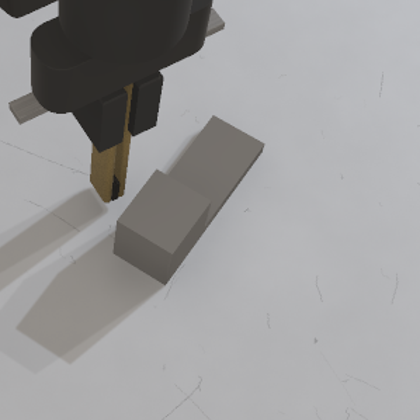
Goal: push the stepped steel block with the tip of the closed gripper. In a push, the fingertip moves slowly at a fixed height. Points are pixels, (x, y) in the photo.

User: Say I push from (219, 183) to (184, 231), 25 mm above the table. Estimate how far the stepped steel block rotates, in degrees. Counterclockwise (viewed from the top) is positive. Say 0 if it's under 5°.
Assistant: -26
